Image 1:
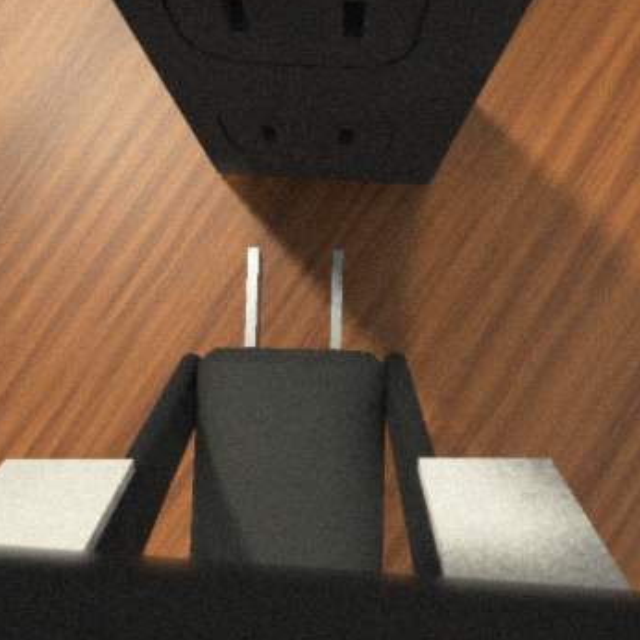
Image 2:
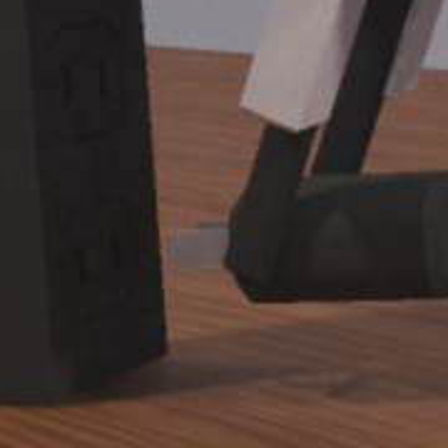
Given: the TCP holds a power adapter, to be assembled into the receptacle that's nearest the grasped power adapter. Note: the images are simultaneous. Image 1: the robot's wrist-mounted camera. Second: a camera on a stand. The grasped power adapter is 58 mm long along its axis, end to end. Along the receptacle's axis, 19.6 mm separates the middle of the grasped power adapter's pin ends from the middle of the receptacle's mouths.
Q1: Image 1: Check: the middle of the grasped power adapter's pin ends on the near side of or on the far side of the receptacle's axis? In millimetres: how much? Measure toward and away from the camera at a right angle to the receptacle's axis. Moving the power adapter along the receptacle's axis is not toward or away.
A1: near side, 3.2 mm

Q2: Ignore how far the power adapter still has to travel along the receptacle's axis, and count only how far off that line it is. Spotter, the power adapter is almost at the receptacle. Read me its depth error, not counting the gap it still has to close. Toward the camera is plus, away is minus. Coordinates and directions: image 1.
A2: +3.2 mm

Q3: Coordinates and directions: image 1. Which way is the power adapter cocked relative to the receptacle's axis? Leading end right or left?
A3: left

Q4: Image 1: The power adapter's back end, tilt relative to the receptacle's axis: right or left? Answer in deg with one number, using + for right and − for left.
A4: 2

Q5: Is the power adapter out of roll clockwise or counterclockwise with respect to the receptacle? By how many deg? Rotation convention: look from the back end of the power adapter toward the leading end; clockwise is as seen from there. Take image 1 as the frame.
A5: 0°

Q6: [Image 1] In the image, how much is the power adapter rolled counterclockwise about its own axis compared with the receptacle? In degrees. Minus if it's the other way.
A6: 0

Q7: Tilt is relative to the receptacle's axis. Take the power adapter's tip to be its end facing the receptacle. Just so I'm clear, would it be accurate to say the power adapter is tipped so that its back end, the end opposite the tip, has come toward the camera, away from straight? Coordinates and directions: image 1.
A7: Yes

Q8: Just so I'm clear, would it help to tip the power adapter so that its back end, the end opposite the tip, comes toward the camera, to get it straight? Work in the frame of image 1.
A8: No
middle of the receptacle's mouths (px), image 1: (306, 135)
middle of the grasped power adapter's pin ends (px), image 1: (296, 251)
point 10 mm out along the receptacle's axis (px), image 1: (302, 195)
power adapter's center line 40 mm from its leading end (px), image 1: (288, 513)
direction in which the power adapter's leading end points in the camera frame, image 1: [0.03, -1.00, 0.09]
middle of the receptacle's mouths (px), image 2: (98, 257)
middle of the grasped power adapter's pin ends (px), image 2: (184, 242)
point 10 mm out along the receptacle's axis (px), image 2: (142, 258)
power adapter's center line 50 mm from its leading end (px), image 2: (425, 234)
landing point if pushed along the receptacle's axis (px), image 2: (96, 241)
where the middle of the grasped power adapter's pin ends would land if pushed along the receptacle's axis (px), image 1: (305, 127)

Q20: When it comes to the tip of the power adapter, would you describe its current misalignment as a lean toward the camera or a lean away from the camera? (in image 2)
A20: Toward

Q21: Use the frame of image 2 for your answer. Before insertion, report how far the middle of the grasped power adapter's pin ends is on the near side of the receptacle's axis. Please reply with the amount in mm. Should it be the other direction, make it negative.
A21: 0.8

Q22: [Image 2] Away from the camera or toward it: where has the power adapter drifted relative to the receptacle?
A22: Toward it
